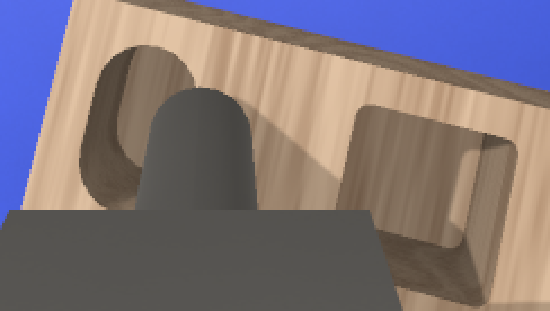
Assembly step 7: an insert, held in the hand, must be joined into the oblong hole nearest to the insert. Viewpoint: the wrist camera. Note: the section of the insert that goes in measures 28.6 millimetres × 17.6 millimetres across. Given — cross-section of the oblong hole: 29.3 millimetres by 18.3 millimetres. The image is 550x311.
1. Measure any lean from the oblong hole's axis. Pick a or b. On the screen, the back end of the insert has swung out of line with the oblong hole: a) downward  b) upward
a

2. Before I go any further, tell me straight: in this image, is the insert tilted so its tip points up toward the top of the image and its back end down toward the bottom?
Yes

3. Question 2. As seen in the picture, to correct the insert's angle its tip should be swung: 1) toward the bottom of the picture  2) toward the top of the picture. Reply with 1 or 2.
1

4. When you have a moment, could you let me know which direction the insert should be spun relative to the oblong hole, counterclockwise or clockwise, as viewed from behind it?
Clockwise

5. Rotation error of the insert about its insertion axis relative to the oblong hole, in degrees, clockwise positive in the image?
-13

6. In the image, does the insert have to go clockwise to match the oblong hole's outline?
Yes.

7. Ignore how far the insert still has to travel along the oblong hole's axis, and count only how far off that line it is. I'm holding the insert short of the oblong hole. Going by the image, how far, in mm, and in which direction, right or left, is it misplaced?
11.4 mm, right

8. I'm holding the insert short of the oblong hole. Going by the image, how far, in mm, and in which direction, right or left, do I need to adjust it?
11.4 mm, left

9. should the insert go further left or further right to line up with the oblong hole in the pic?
further left

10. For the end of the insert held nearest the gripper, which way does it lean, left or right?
right

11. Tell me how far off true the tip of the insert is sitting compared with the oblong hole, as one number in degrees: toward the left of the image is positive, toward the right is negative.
5°

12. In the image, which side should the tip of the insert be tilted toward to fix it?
Right

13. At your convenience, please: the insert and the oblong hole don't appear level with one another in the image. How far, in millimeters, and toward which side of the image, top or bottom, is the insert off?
Toward the bottom, 6.1 mm

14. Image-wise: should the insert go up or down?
Up

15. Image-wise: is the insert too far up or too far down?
Too far down
